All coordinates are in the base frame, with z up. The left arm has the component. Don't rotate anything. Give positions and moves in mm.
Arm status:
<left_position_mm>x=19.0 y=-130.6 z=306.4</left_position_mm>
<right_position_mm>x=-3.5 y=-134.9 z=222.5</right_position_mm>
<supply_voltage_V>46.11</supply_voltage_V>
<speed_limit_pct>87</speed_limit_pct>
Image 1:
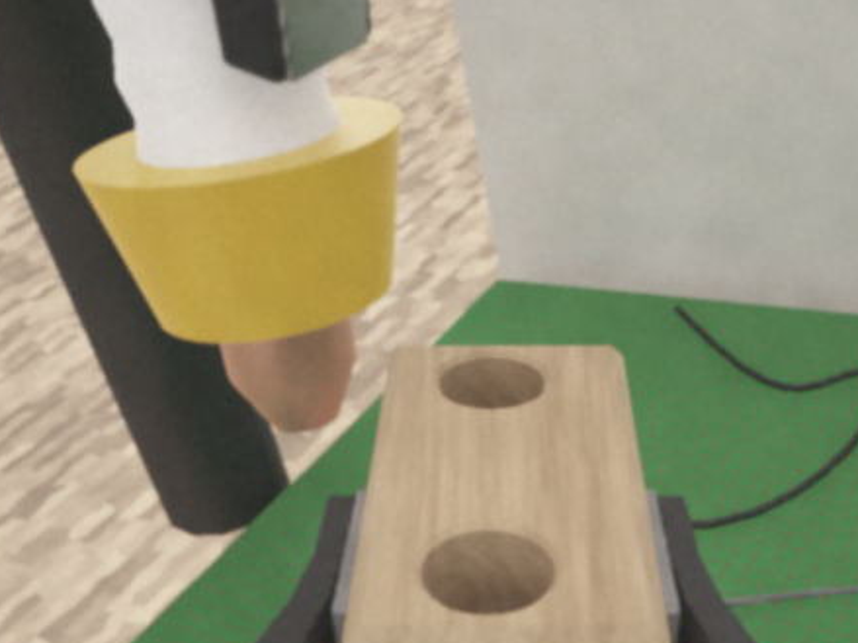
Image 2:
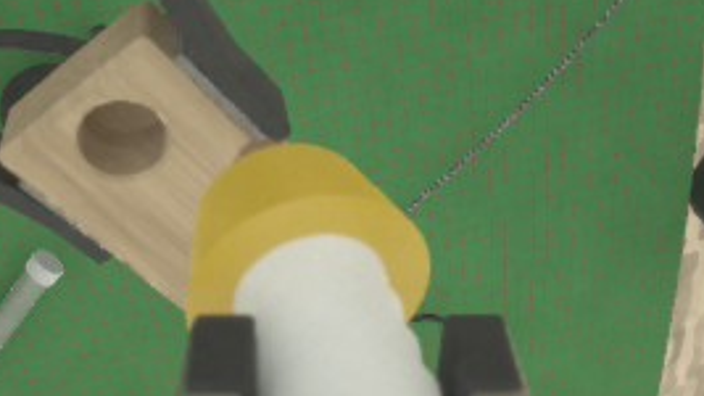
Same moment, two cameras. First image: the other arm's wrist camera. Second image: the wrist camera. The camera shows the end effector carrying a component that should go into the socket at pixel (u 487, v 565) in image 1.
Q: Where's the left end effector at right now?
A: x=19.0 y=-130.6 z=306.4
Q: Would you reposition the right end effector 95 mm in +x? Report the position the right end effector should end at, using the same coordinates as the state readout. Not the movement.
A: x=91.5 y=-134.9 z=222.5
